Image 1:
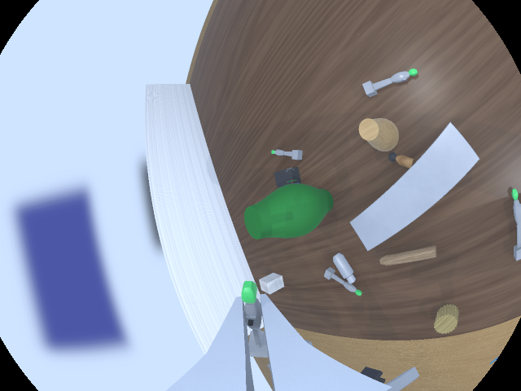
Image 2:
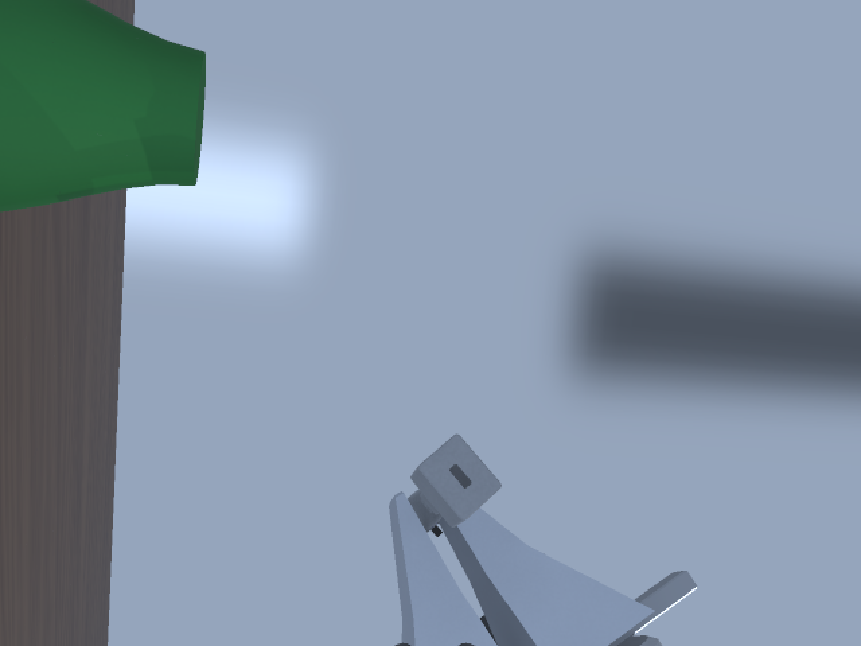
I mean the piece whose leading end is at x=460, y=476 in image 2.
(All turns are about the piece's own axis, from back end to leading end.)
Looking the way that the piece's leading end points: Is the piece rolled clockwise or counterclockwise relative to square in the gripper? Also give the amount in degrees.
Clockwise, 11.2 deg
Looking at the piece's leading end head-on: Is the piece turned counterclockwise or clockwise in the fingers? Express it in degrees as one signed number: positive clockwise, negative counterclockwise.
-11.2
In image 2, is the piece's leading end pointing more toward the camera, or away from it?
Toward
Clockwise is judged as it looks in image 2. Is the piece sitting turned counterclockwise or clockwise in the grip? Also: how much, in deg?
Counterclockwise, 11.2 deg
